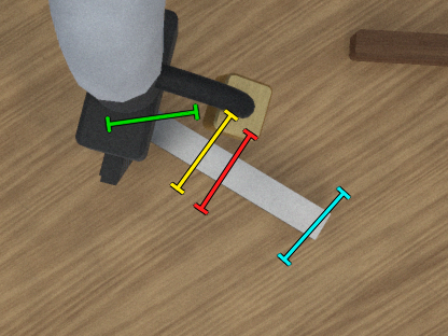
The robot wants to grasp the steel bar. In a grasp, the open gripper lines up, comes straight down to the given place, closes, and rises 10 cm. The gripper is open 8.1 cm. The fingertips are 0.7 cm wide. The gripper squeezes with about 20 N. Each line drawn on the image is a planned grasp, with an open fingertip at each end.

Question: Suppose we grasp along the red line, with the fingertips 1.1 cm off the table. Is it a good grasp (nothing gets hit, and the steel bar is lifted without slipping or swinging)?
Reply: Yes
